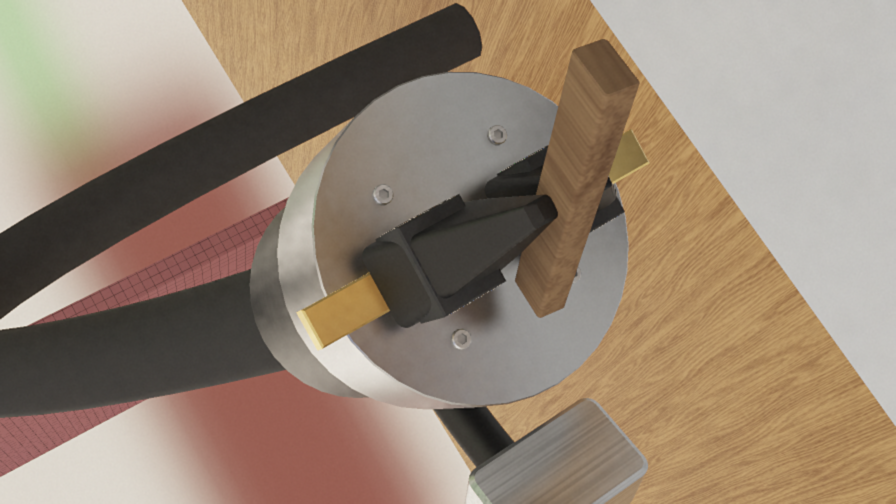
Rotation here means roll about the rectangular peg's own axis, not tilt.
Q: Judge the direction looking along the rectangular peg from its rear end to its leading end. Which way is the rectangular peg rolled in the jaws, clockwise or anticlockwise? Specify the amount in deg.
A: Anticlockwise, 8 degrees
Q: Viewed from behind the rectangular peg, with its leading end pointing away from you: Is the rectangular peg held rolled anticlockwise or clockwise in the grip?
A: Anticlockwise
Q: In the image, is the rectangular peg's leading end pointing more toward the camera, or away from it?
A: Toward
